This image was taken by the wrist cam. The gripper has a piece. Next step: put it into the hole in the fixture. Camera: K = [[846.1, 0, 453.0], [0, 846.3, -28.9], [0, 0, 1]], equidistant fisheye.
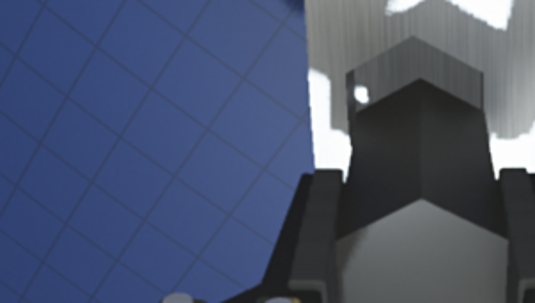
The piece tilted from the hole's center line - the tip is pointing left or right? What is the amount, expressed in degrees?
Left, 3 degrees
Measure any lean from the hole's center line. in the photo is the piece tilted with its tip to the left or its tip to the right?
left
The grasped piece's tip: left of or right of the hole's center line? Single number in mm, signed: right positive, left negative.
2.2
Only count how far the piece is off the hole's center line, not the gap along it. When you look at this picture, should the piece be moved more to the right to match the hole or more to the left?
left
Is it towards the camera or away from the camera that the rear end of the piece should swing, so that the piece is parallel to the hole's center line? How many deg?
Towards, 1 degree
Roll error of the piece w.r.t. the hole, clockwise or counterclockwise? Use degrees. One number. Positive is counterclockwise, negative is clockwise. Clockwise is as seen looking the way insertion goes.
-1
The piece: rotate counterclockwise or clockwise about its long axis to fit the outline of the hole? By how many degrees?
Counterclockwise, 1 degree
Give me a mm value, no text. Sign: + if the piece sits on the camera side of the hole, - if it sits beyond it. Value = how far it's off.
-8.2
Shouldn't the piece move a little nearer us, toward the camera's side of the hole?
Yes
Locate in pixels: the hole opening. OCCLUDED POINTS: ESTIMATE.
(414, 110)
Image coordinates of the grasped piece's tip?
(420, 145)
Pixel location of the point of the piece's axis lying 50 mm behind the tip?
(422, 264)
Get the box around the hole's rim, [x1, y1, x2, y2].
[345, 39, 483, 176]
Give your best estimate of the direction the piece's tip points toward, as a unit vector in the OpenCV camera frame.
[-0.04, -0.25, 0.97]
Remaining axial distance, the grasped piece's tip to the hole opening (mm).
1.0 mm
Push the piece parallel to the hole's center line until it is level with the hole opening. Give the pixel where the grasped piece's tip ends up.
(420, 143)
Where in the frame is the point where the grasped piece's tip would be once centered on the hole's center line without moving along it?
(414, 112)
